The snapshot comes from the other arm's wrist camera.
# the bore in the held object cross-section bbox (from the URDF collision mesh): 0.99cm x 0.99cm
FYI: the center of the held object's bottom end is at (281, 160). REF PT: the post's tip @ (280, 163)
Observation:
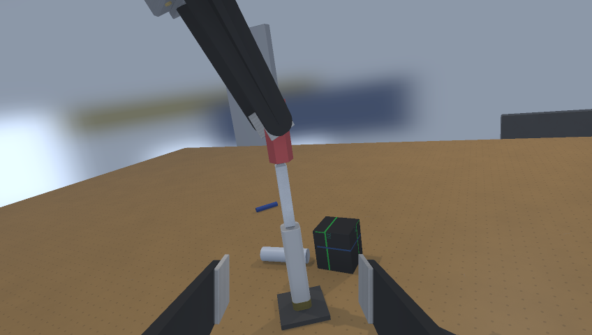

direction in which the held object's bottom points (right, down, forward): [0.13, 0.96, 0.25]
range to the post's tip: 27.1 cm
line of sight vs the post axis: 76.0 degrees
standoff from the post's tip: 3.4 mm
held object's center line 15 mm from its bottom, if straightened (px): (278, 142)
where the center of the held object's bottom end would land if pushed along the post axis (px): (282, 164)

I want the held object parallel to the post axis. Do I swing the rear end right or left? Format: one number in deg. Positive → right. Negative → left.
0.0

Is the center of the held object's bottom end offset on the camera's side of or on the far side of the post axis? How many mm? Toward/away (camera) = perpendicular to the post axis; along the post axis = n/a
Hard to tell from this view: somewhere between 19.0 mm to the camera's side and 4.0 mm to the camera's side. I'd look again from closer, or from another side.
